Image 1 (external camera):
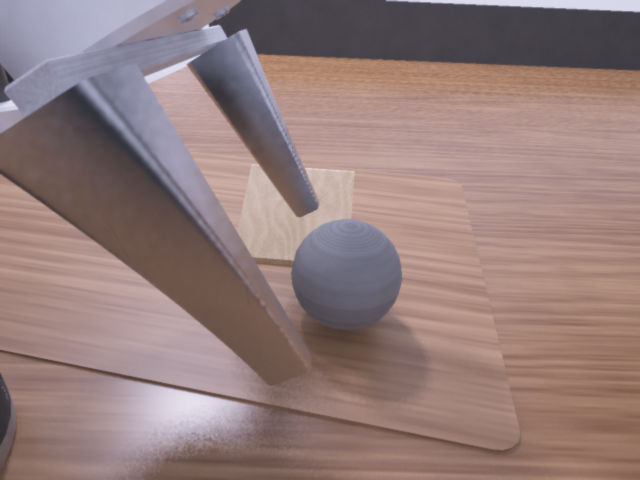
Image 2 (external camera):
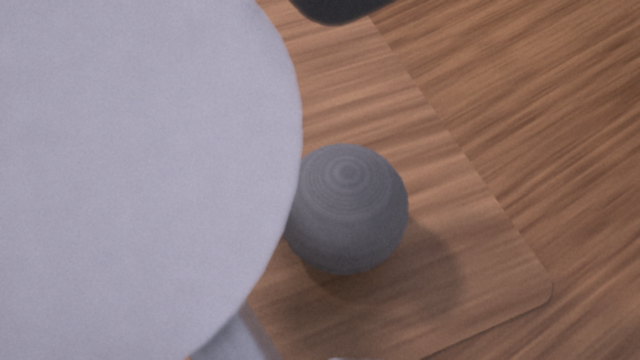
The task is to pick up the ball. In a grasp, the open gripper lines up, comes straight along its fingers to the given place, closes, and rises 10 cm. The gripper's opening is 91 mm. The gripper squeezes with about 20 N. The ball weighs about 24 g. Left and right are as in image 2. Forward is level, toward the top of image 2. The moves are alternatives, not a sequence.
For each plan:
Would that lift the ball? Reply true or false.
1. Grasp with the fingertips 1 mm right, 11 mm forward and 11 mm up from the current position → false
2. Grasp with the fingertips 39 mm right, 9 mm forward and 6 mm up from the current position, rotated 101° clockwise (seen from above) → false
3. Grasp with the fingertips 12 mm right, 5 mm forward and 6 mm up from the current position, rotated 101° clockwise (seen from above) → false
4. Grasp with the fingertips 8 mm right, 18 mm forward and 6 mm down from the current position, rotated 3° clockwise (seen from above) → true
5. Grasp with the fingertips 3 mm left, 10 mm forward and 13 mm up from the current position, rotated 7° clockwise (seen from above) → false
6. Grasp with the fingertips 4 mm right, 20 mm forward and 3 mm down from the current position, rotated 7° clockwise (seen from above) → true
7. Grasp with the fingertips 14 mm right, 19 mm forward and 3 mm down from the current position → true
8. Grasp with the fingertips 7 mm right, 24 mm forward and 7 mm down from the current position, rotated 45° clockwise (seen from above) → true
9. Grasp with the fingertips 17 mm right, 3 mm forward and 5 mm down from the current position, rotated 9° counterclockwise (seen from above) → true
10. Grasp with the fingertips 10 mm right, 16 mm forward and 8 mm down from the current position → true
